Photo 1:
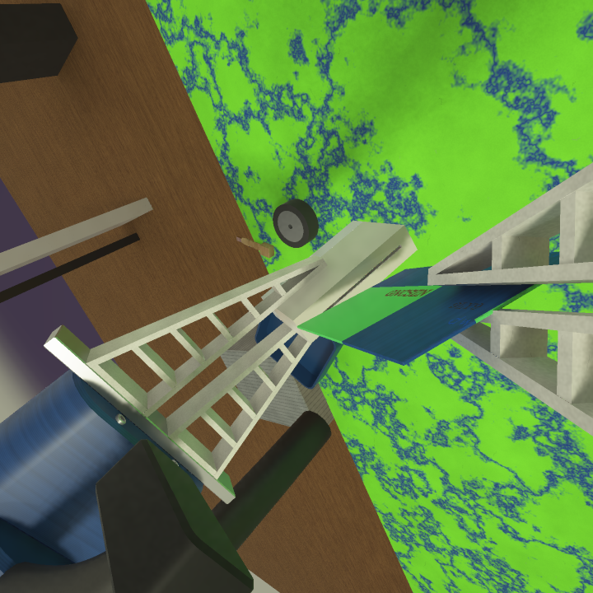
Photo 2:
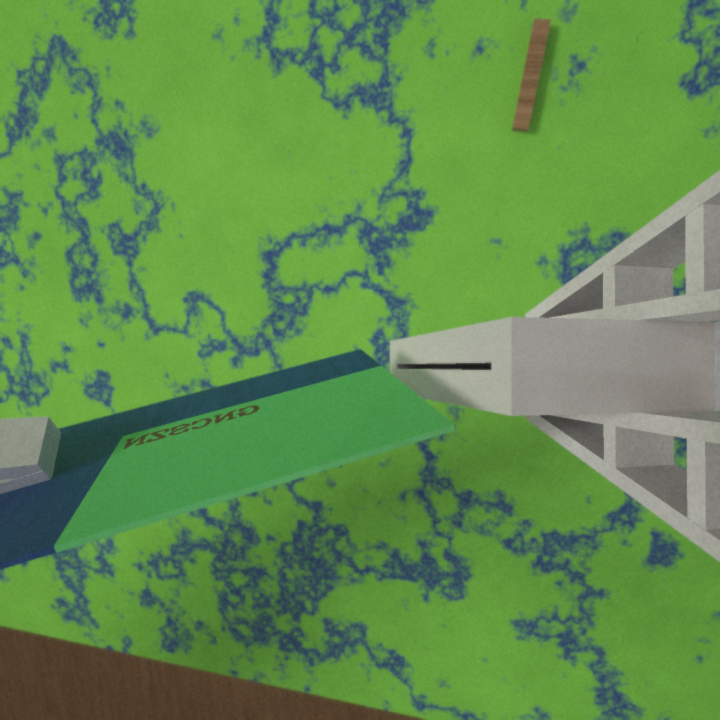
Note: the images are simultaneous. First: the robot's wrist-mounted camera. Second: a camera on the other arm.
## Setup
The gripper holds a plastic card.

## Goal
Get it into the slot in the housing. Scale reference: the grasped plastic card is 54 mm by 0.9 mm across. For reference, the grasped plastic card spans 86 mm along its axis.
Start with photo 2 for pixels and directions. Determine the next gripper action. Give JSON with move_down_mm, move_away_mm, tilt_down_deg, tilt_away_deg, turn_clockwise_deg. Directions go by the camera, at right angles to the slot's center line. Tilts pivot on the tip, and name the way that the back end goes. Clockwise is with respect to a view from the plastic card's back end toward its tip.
{"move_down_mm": -2.3, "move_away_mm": 8.9, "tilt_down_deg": -15, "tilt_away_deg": -1, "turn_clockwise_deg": -14}
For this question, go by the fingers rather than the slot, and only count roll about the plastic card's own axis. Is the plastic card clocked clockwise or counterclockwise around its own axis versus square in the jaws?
Counterclockwise
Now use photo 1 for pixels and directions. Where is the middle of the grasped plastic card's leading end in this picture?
(353, 297)
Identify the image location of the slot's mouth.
(358, 283)
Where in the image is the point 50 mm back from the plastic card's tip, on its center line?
(416, 299)
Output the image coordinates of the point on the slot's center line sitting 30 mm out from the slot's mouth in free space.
(398, 298)
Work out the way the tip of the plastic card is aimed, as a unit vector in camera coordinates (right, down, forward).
[-0.24, -0.01, 0.97]
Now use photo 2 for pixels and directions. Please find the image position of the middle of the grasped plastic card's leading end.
(395, 378)
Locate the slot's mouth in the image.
(431, 366)
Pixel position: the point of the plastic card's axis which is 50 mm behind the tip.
(124, 453)
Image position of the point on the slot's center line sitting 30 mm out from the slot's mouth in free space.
(289, 366)
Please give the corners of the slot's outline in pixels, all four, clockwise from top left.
(397, 364), (487, 362), (487, 370), (397, 368)
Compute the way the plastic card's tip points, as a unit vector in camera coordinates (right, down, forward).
[0.95, -0.26, 0.18]
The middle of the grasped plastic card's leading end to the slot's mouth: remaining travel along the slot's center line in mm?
10.4 mm
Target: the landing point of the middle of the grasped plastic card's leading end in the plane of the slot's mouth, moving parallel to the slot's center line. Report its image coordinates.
(447, 377)
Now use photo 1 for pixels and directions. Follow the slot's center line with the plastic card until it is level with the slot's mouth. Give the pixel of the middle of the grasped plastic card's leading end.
(341, 292)
